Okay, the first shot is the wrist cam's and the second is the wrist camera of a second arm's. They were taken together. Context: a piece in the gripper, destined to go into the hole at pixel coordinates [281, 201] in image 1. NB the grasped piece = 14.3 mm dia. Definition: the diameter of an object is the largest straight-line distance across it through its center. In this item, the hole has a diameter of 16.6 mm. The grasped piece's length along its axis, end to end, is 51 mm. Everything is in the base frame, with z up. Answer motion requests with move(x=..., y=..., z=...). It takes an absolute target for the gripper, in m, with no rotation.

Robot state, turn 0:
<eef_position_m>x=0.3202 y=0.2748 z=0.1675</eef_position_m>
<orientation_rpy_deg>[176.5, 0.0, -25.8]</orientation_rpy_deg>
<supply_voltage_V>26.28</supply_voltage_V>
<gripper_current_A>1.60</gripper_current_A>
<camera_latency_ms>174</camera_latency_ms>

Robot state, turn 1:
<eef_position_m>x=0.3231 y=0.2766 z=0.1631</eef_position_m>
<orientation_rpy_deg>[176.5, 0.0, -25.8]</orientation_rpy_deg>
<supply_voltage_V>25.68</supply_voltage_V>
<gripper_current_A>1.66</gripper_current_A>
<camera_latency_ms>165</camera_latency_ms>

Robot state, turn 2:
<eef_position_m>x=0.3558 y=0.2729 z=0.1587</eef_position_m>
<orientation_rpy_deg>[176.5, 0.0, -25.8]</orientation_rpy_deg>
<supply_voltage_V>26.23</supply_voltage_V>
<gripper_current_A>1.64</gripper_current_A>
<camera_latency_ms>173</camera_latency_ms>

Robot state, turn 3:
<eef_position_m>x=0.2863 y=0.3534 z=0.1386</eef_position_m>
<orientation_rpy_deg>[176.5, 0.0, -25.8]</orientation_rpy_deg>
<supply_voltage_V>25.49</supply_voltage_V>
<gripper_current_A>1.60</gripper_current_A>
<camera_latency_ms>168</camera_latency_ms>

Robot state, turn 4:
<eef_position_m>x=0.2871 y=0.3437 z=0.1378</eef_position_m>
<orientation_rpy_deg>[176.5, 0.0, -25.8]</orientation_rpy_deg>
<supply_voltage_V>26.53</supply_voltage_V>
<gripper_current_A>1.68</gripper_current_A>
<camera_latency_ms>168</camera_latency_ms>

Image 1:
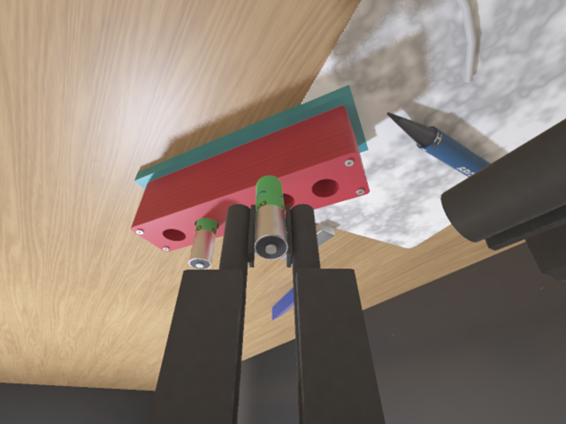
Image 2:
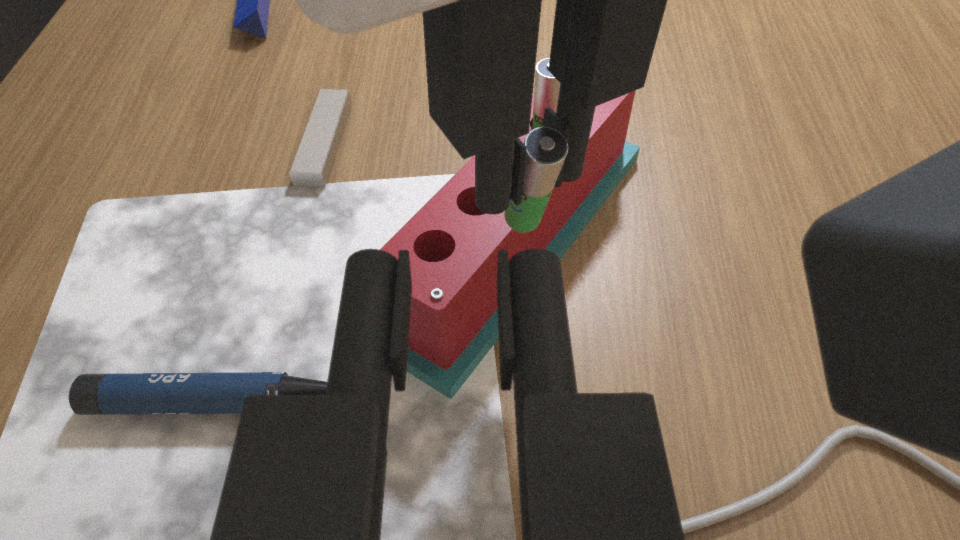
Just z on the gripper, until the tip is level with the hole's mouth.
move(x=0.2871, y=0.3437, z=0.1292)
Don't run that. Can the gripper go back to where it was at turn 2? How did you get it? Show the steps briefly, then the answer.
Now at x=0.2871 y=0.3437 z=0.1378
Move by x=0.0687 y=-0.0708 z=0.0209
x: 0.2871 + 0.0687 = 0.3558
y: 0.3437 - 0.0708 = 0.2729
z: 0.1378 + 0.0209 = 0.1587
Answer: move(x=0.3558, y=0.2729, z=0.1587)
